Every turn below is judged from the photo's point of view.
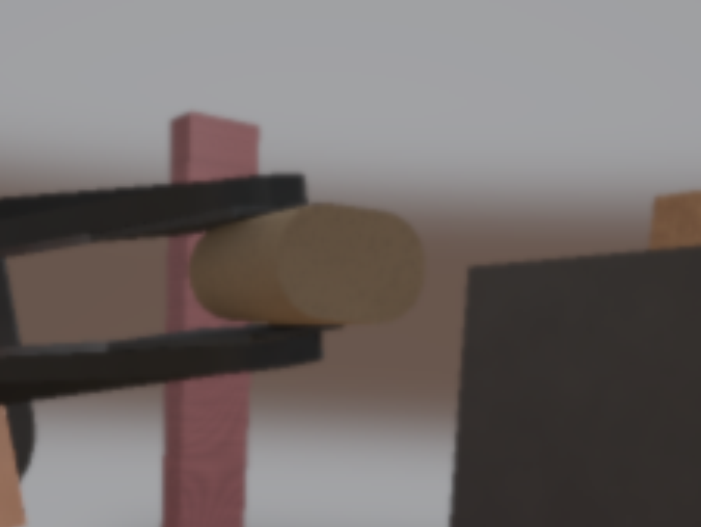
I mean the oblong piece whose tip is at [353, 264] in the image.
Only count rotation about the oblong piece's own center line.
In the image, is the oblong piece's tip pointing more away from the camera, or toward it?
toward

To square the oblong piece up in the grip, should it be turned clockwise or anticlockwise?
anticlockwise
